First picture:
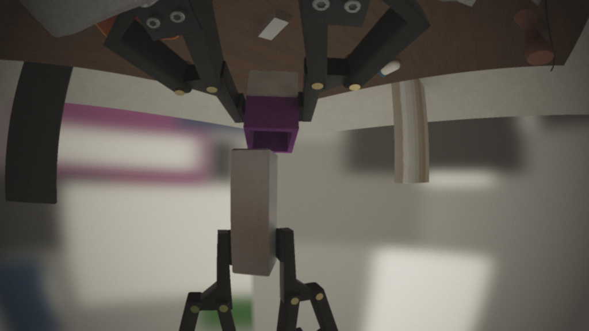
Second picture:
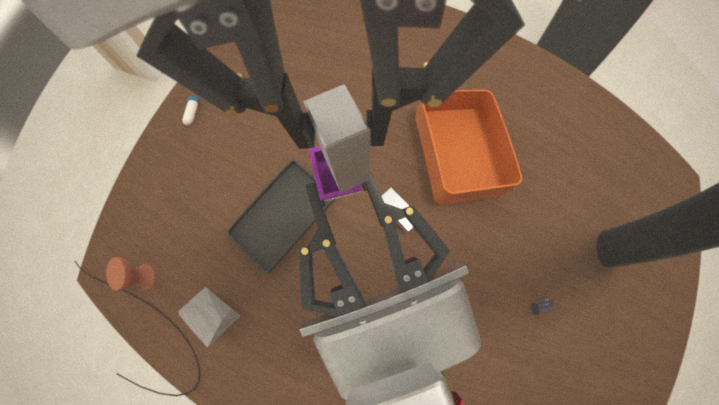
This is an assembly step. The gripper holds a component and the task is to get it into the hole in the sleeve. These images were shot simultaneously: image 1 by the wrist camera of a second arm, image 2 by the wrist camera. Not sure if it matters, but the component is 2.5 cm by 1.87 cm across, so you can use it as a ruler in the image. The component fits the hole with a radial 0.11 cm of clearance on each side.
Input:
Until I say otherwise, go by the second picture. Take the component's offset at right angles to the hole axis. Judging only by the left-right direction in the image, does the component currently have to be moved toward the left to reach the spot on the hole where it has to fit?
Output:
Yes
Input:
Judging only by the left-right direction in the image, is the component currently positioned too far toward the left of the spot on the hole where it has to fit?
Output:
No
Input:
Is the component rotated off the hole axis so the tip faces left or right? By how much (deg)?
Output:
Right, 4 degrees
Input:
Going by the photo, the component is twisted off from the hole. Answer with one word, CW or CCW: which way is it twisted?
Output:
CCW
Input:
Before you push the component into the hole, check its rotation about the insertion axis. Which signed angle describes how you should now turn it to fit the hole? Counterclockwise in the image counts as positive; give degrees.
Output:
-11°
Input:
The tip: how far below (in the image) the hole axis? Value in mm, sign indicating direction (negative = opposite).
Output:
0.7
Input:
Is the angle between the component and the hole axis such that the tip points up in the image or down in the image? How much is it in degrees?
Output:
Down, 13 degrees
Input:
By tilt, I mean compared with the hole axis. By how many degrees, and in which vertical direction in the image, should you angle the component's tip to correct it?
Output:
13° up
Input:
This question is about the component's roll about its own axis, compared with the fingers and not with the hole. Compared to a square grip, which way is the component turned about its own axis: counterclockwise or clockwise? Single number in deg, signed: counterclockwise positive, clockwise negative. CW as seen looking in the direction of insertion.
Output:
24
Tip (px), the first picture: (256, 151)
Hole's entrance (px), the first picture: (270, 142)
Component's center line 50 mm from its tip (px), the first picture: (255, 246)
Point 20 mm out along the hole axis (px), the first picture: (269, 178)
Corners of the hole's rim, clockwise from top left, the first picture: (249, 130), (292, 131), (287, 151), (252, 150)
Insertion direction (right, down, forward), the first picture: [-0.01, -0.95, 0.30]
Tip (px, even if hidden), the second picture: (347, 168)
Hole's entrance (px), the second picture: (334, 169)
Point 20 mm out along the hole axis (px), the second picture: (332, 164)
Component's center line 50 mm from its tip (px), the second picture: (338, 127)
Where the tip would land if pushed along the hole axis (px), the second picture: (347, 170)
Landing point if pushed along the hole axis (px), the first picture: (257, 139)
